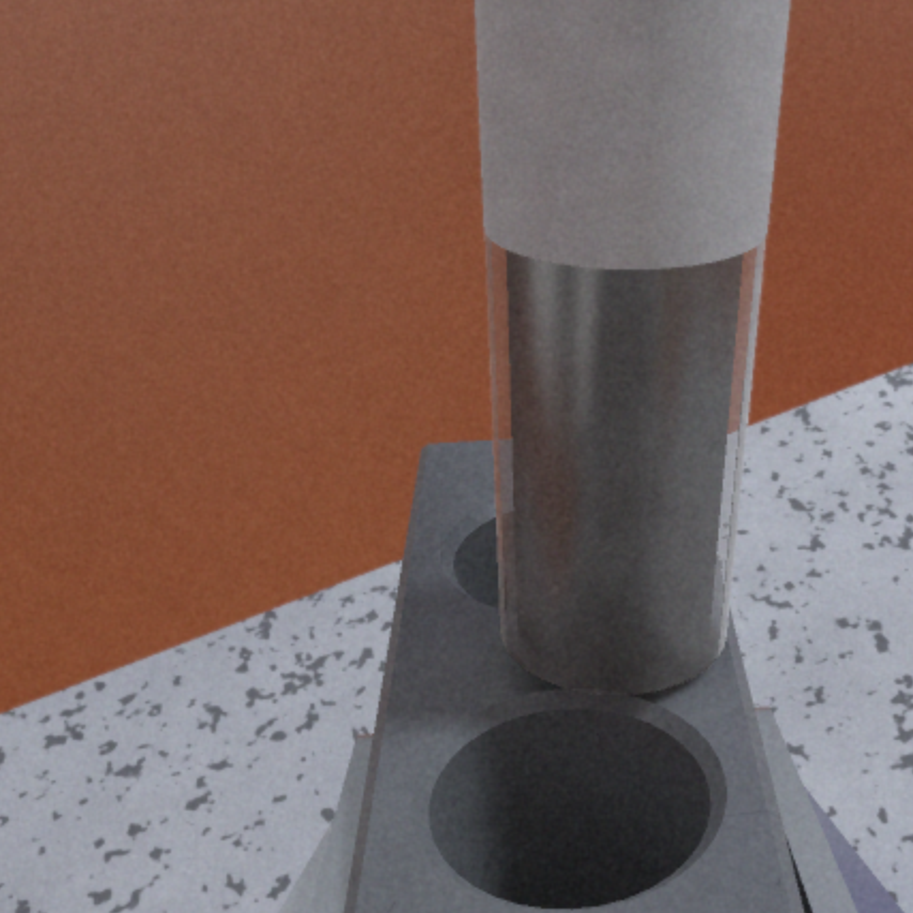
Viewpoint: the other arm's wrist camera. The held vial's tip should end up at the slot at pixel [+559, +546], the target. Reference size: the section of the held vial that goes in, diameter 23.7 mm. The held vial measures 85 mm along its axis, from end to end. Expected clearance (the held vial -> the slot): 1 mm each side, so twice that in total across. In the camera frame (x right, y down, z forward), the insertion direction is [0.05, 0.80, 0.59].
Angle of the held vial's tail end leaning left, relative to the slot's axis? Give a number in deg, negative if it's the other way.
-3
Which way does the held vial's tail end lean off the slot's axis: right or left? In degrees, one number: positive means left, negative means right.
-3
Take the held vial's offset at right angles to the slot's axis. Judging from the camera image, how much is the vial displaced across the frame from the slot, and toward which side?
5.5 mm toward the right
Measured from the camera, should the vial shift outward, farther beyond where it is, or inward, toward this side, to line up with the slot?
Outward
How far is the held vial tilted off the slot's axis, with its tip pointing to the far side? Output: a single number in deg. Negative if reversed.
-1
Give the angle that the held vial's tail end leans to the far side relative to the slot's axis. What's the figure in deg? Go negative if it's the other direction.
1
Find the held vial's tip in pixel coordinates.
(613,633)
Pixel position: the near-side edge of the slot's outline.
(560,607)
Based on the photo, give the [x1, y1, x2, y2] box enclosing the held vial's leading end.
[512, 579, 714, 695]
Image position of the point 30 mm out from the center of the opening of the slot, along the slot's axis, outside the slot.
(543,300)
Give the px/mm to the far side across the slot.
4.4
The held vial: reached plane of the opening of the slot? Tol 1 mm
Yes
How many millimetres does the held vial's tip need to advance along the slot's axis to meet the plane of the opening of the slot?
0.8 mm
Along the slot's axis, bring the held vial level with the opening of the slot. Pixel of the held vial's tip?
(613,639)
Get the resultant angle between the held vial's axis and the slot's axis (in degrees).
3 degrees
